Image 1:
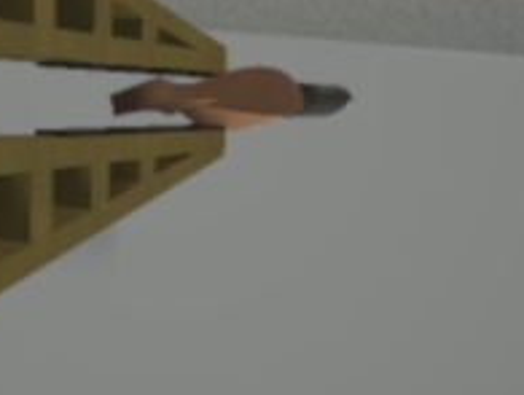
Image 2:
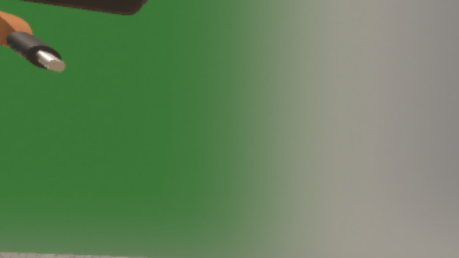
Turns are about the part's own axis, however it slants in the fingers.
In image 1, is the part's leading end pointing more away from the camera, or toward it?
Away
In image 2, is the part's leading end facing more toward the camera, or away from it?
Toward
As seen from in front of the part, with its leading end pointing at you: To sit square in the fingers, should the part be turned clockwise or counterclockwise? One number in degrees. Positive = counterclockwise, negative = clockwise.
17
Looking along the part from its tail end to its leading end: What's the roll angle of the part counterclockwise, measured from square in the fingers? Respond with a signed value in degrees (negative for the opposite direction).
17
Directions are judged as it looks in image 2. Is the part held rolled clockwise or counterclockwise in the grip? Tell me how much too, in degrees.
Clockwise, 17°
